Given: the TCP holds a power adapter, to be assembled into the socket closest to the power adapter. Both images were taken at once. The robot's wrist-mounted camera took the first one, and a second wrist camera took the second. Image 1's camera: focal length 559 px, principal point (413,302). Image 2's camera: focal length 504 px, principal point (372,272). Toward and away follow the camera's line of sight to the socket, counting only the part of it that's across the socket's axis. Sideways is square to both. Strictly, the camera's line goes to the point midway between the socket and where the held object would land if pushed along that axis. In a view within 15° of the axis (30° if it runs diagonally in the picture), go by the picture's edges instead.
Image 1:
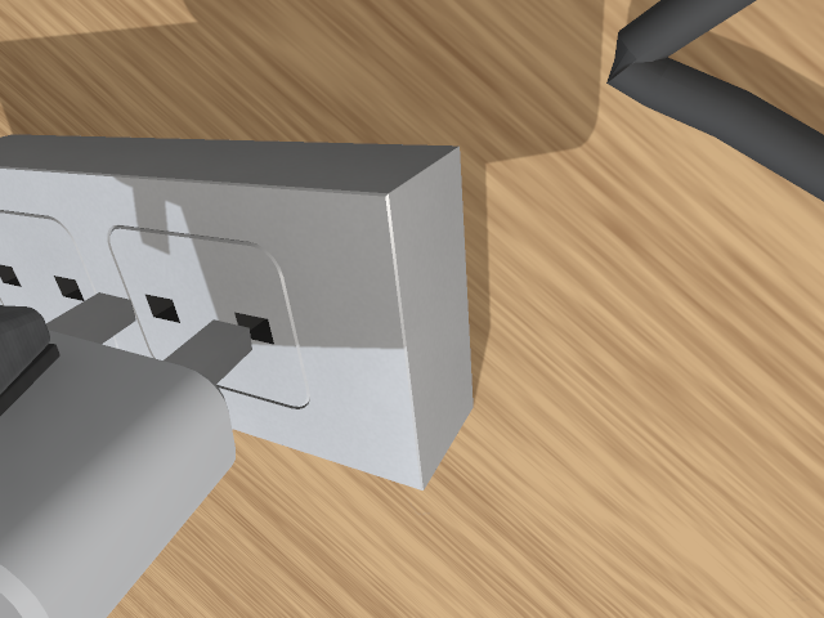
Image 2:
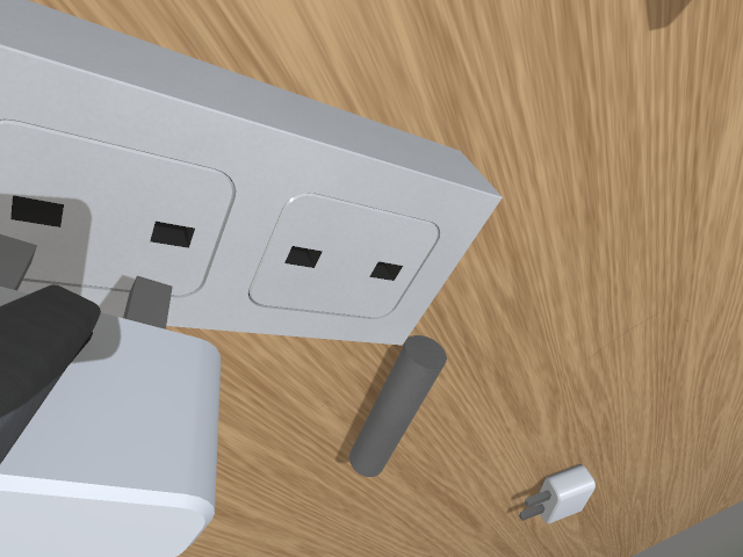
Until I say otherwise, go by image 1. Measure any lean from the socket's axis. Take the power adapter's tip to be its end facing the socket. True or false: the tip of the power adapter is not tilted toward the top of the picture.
False
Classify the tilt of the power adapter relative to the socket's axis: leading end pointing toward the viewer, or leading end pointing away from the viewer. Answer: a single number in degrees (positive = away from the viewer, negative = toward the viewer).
+7
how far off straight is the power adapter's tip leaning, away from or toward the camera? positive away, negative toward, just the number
+7°
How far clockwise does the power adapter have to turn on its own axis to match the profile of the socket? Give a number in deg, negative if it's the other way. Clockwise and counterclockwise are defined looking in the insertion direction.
-7
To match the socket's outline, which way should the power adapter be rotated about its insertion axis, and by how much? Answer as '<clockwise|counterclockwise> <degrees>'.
counterclockwise 7
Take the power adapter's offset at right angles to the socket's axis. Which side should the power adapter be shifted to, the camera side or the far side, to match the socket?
The far side, 4.5 mm.
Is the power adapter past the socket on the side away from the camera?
No
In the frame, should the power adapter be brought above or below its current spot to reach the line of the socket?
Below
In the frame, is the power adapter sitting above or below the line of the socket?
Above
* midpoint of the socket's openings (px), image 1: (206,317)
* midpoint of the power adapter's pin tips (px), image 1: (175,318)
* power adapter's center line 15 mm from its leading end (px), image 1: (102,373)
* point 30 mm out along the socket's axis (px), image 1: (43,427)
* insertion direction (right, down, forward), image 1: [0.45, -0.47, 0.76]
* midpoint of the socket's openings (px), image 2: (109,224)
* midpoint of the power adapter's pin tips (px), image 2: (86,267)
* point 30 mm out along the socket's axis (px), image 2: (98,347)
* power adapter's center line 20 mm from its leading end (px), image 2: (54,353)
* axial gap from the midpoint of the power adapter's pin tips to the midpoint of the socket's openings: 7.5 mm
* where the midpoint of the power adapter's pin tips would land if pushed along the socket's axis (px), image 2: (89,241)
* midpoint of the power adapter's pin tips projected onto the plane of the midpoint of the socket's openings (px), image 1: (209,296)
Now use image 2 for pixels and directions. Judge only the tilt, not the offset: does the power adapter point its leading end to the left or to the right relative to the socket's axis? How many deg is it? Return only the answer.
8° right
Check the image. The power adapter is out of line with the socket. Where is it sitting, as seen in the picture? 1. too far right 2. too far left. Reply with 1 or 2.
2
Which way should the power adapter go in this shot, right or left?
It should go right.
